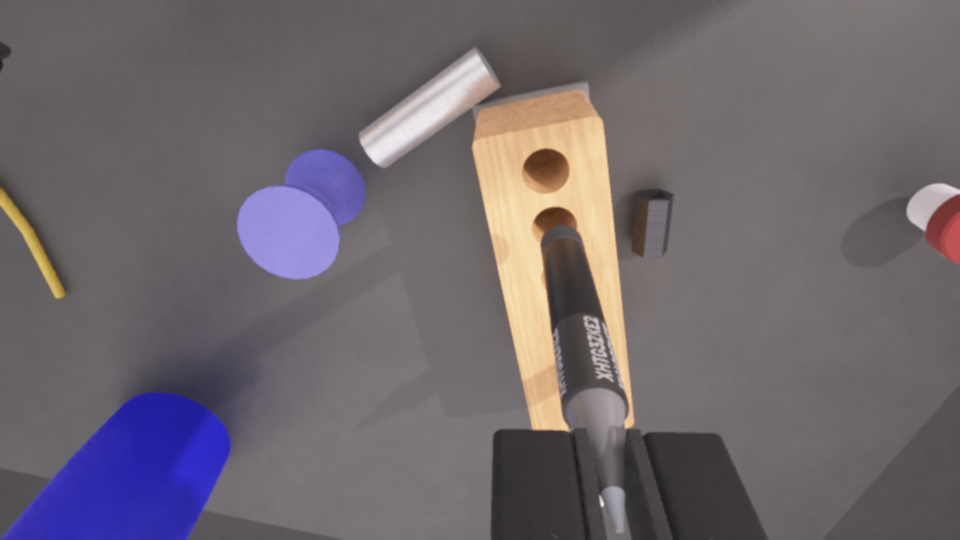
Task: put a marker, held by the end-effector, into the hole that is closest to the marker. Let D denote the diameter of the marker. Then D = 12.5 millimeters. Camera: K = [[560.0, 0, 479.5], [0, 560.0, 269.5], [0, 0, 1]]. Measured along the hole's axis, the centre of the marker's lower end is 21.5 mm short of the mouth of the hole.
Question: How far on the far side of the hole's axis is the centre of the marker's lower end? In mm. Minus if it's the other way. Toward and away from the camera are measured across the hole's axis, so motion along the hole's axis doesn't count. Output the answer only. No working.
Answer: -4

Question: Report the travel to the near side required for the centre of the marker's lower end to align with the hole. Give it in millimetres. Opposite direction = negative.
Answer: -4

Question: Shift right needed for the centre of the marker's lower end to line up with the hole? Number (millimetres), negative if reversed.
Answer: -1
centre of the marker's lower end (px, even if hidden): x=561, y=242
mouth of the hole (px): x=554, y=227
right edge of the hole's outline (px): x=577, y=222
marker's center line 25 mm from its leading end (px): x=569, y=285
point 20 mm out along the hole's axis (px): x=559, y=254
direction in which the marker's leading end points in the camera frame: [0.04, -0.48, 0.88]
